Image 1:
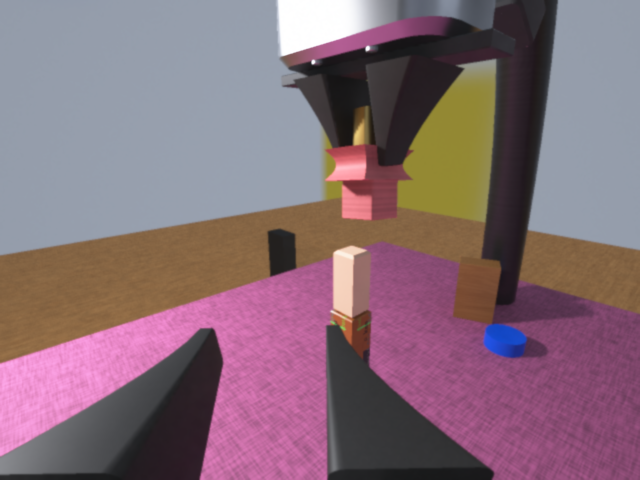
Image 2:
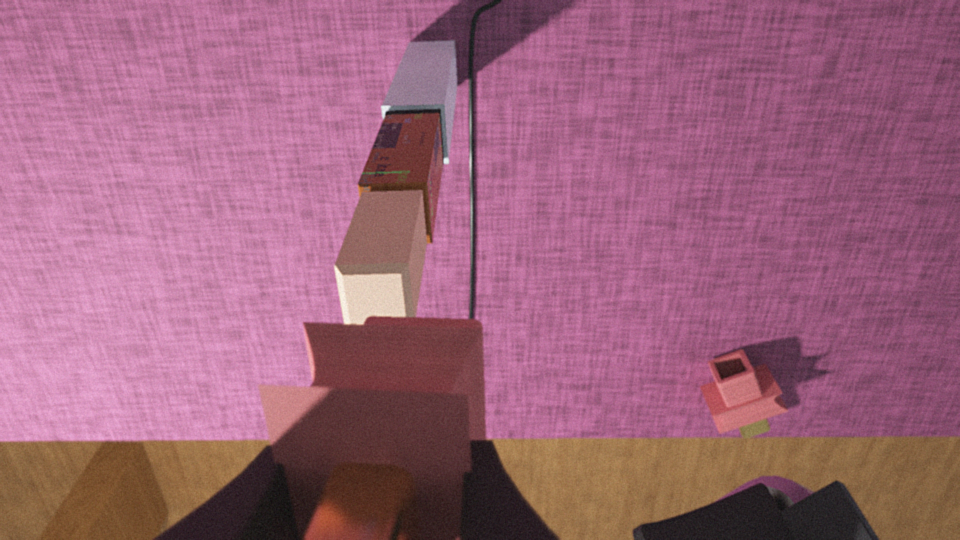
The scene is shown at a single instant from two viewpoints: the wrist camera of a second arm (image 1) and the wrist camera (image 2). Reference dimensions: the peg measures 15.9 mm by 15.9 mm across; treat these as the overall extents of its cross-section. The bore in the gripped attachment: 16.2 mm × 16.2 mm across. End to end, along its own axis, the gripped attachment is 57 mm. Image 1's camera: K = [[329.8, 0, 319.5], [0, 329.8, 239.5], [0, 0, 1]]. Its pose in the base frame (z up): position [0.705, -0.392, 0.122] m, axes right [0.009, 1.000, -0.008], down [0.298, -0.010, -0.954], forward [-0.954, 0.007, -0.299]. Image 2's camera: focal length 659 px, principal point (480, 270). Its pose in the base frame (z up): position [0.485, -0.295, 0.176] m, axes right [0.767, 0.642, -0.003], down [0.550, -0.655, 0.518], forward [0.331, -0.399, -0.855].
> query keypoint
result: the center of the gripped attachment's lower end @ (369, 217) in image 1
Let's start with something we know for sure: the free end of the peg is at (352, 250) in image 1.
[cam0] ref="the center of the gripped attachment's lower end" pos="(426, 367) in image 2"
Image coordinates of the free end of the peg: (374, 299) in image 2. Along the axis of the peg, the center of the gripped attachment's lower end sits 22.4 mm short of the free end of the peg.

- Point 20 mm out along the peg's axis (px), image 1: (353, 217)
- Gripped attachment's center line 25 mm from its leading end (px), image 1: (370, 171)
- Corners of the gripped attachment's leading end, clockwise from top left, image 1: (341, 218), (366, 215), (398, 217), (372, 220)
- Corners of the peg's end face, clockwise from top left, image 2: (341, 275), (400, 273), (406, 321), (350, 323)
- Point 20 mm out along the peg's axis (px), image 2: (360, 357)
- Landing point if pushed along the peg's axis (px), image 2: (434, 300)
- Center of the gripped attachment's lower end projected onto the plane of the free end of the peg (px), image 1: (368, 256)

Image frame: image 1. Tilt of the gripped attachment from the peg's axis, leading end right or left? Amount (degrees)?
1° right

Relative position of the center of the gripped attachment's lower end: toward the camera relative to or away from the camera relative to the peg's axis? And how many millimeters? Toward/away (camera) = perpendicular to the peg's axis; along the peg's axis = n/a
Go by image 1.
9.0 mm toward

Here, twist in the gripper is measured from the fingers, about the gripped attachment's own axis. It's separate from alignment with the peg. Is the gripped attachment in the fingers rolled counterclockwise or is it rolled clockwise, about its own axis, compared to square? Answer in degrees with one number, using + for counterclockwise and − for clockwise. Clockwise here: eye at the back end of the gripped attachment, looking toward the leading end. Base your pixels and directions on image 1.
0

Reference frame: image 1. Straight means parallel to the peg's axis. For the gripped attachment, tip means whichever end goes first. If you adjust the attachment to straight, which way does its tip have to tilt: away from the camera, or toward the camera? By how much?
Away from the camera, 9 degrees

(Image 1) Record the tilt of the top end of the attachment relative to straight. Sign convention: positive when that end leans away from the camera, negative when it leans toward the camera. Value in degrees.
9°

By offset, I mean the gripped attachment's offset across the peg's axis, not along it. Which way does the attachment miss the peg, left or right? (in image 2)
right
